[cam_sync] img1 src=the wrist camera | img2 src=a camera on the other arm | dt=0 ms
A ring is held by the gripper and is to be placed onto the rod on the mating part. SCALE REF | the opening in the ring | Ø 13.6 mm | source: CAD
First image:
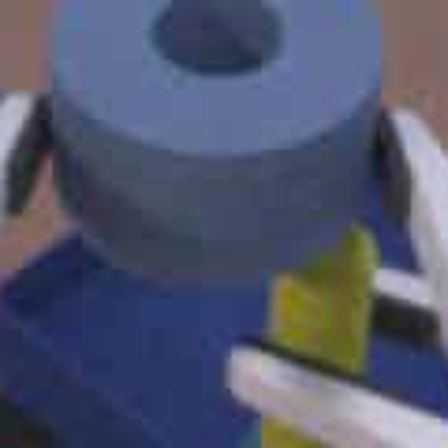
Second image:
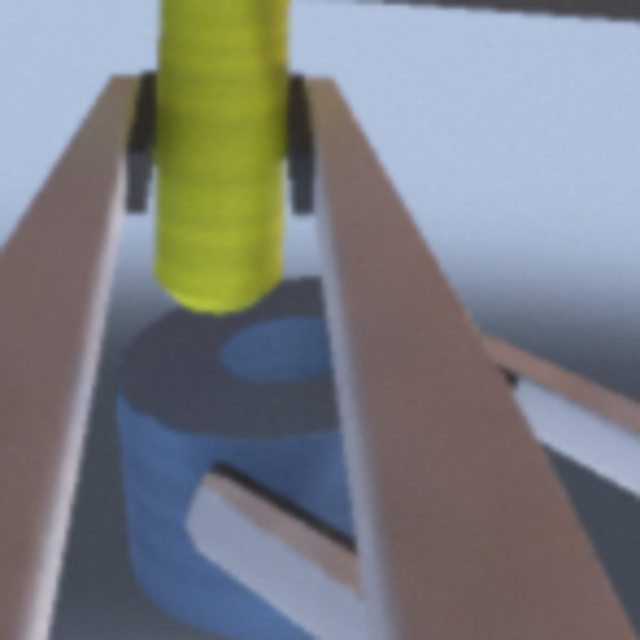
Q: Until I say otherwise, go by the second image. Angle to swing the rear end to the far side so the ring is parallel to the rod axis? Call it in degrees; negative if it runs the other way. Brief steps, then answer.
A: Leading end at (289, 348)
10 mm back along its center line: (297, 447)
If it were straight, that would be at (286, 445)
The difference has a component of 2.6 px to the near side
At about 5.73 px/mm, that's 2.6 / 5.73 = 0.5 mm
Its rear end leans asin(0.5 / 10) = 3° that way, so its leading end points to the far side
Answer: 3
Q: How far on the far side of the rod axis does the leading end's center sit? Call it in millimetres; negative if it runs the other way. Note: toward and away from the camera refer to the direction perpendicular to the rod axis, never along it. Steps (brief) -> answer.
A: The second image: leading end at (289, 348), rod at (217, 292)
The first image: leading end at (211, 160), rod at (327, 235)
Let g be the gap along the axis, d the offset away from the second image's camera, and s the offset to the right in the second image
s ≈ 6.8 mm
In the second image it looks 5.1 mm out along the axis: 0.9 g - 0.43 d + 0.01 s = 5.1
In the first image it looks -13.5 mm across the axis (right is positive): -0.97 d - 0.26 s = -13.5
Solving: g = 11.4 mm, d = 12.1 mm
Answer: 12.1
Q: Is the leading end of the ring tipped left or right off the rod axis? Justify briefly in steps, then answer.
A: Leading end at (289, 348)
10 mm back along its center line: (297, 447)
If it were straight, that would be at (286, 445)
The difference has a component of 11.5 px right
At about 10.09 px/mm, that's 11.5 / 10.09 = 1.1 mm
Its rear end leans asin(1.1 / 10) = 6° that way, so its leading end points left
Answer: Left
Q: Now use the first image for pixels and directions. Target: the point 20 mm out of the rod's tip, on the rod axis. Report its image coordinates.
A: (342, 90)
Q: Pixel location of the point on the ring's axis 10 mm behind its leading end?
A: (214, 91)
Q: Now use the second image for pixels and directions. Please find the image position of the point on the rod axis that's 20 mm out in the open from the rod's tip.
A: (212, 504)
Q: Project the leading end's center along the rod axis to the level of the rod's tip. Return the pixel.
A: (292, 236)
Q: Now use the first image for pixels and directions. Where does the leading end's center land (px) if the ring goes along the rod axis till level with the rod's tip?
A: (206, 242)
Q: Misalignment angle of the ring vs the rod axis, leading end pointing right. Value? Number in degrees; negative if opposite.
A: 0
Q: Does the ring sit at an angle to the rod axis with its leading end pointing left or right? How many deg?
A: 0°
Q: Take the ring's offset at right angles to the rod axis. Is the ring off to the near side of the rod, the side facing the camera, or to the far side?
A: near
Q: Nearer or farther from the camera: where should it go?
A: farther
